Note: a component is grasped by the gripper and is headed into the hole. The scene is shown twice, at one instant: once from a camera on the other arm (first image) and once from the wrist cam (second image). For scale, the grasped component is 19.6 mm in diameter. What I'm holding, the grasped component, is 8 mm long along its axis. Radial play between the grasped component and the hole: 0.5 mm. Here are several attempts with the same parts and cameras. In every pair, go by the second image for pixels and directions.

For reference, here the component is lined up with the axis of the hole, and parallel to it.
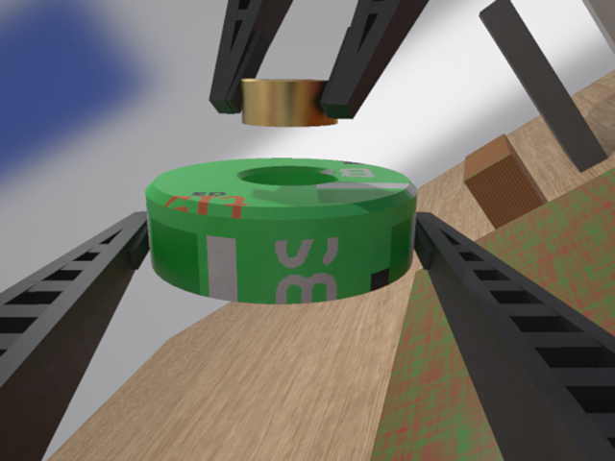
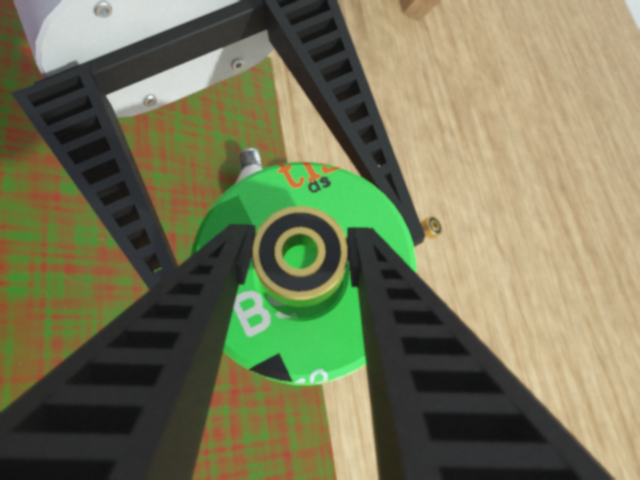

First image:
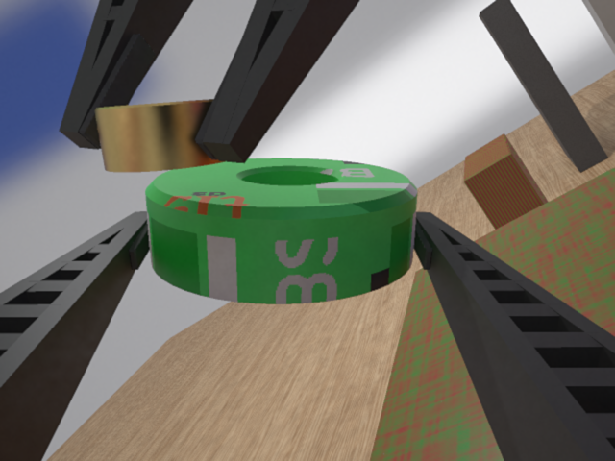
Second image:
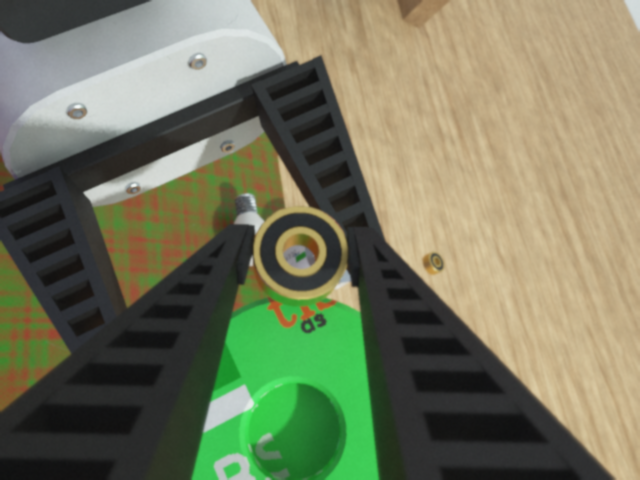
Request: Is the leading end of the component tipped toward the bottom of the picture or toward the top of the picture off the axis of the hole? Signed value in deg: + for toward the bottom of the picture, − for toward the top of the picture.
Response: 0.3

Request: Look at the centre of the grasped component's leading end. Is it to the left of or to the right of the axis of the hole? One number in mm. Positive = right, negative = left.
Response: 1

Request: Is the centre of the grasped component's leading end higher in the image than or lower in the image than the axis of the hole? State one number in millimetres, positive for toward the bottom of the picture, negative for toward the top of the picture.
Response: -35
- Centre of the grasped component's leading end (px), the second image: (298, 261)
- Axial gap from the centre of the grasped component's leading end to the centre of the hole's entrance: 8 mm

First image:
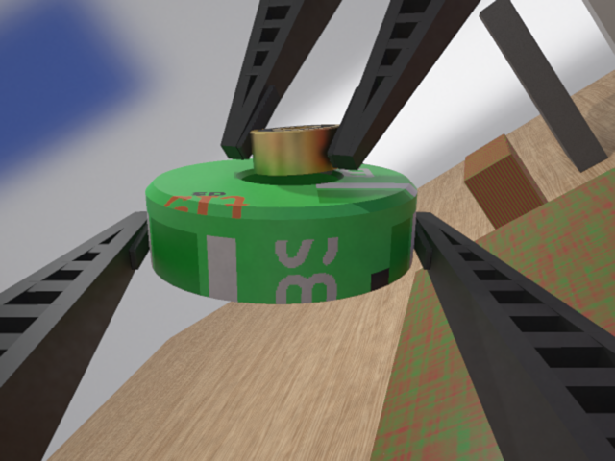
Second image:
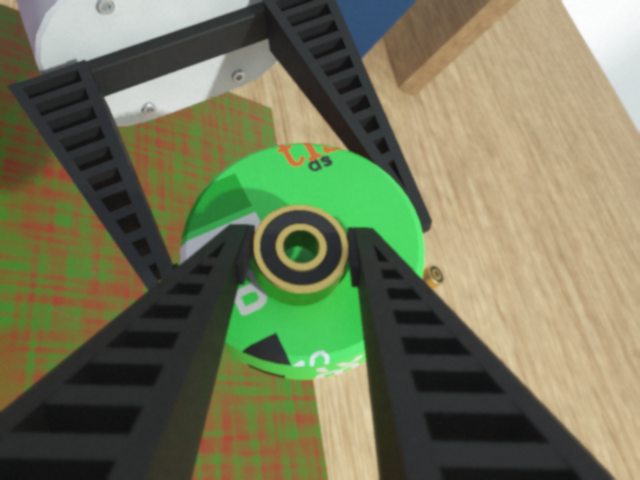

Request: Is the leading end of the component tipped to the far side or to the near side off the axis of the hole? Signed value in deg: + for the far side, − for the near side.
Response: 0.4

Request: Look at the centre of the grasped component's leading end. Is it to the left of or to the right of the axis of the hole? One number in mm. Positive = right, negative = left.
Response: -1

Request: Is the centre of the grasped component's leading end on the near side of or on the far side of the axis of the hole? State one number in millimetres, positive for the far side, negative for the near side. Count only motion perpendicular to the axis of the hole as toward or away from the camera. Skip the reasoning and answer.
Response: -3
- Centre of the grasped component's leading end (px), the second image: (298, 262)
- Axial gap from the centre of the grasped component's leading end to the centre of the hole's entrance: 1 mm

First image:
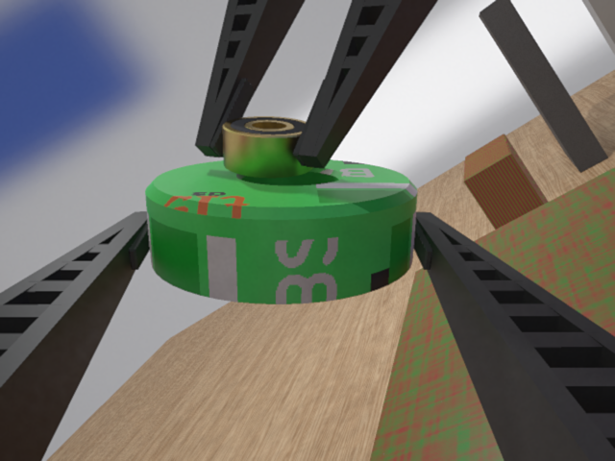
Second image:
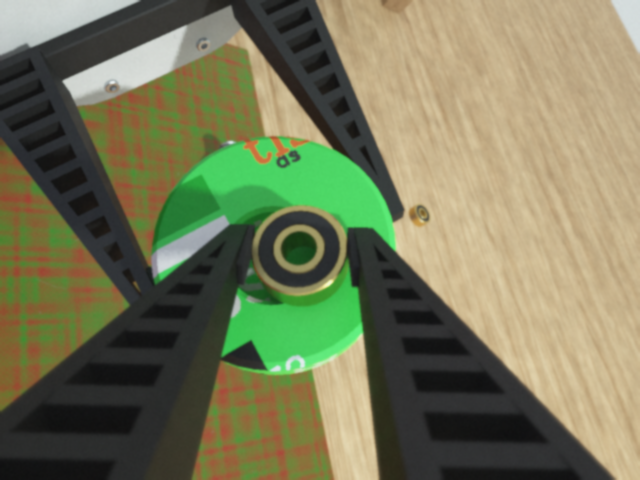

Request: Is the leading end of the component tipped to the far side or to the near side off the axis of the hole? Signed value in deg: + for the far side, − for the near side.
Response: -6.1

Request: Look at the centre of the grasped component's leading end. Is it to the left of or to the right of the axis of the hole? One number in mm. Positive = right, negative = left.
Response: 6

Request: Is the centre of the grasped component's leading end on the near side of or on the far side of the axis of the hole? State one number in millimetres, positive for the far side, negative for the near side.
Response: -3
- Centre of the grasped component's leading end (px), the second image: (303, 262)
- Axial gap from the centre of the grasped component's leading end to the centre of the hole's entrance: 1 mm

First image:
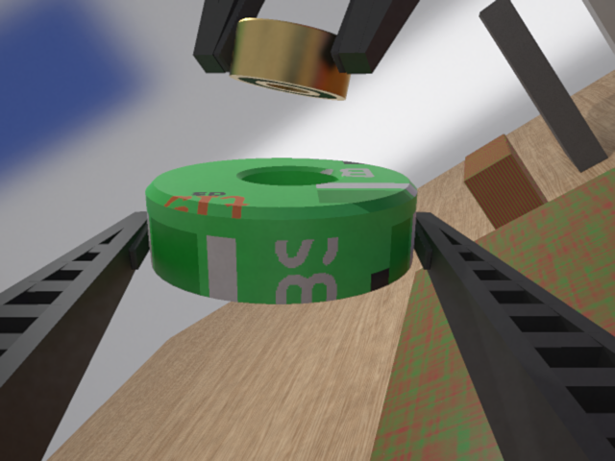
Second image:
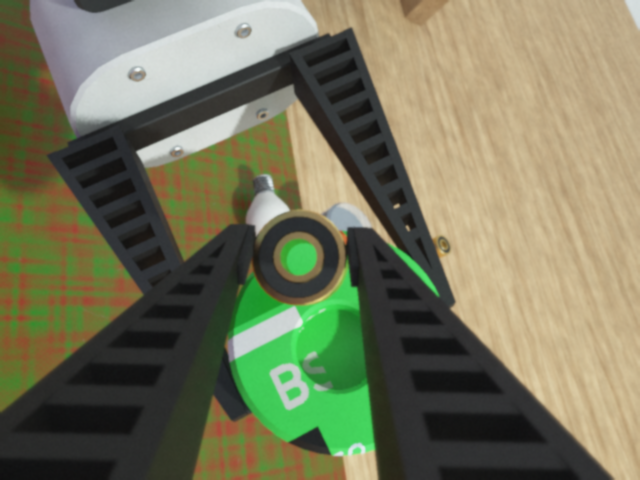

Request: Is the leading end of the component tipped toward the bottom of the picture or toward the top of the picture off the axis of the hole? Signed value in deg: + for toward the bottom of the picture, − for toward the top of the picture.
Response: -10.2

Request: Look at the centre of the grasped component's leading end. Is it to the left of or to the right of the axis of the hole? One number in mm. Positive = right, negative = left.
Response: -8

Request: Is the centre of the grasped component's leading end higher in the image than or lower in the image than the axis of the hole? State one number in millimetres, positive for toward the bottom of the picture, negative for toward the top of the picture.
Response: -16
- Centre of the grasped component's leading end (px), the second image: (303, 260)
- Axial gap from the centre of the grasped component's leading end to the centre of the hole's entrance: 18 mm

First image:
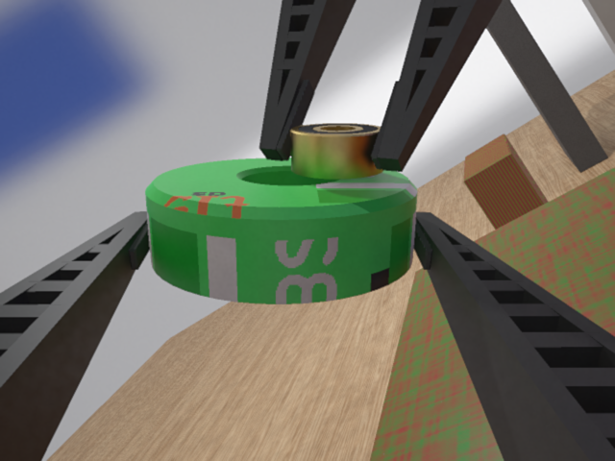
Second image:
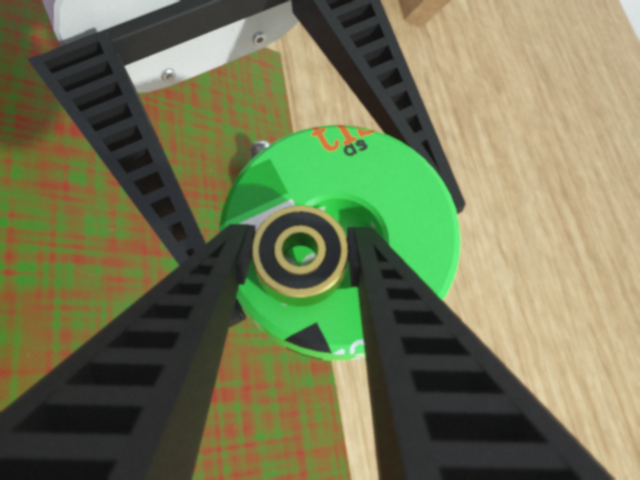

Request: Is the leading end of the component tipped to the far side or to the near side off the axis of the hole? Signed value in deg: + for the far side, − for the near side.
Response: -2.3

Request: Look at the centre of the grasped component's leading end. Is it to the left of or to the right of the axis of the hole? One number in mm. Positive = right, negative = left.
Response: -8

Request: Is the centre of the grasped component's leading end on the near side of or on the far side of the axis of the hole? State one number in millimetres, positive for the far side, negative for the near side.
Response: -6
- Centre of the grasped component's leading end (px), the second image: (300, 262)
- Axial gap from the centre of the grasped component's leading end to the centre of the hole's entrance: 1 mm
